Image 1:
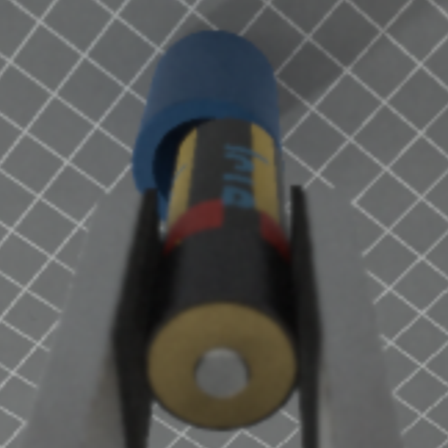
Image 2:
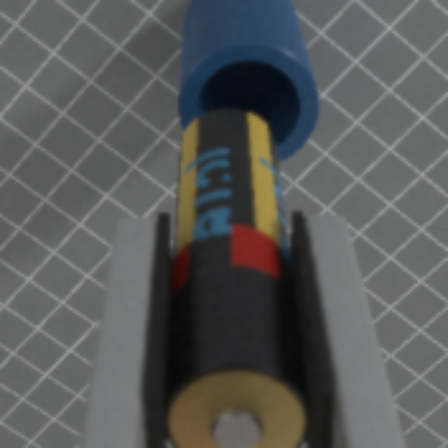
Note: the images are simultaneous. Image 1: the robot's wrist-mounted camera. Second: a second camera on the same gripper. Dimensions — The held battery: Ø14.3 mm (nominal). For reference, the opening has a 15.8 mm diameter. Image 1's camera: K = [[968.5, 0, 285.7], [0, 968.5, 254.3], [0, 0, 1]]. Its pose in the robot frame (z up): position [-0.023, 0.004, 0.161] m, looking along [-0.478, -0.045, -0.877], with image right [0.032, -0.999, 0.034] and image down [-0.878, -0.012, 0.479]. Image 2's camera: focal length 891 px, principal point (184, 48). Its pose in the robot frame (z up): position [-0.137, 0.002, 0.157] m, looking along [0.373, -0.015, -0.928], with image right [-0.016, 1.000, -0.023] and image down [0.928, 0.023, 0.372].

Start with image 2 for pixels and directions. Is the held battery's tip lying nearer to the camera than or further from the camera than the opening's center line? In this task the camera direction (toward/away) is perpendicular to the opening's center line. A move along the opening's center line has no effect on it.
further

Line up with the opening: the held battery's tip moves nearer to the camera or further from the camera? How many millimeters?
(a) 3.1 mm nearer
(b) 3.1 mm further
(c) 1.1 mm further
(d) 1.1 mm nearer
a

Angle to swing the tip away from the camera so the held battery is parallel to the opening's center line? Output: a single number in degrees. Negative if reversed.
3

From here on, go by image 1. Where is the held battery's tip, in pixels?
(229, 167)

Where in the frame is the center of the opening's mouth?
(207, 169)

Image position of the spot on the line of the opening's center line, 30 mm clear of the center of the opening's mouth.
(198, 273)

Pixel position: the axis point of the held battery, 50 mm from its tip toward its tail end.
(221, 368)

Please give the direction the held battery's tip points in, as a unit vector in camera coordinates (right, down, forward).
[-0.04, -0.44, 0.90]

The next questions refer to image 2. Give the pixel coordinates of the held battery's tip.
(227, 150)

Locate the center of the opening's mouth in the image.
(248, 108)

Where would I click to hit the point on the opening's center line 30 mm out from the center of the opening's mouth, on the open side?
(259, 216)

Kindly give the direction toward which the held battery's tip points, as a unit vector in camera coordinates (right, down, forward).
[0.03, -0.42, 0.91]

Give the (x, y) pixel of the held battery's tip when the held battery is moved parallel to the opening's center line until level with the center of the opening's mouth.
(226, 128)

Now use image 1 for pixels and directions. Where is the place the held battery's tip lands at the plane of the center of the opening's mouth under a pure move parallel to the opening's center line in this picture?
(230, 147)
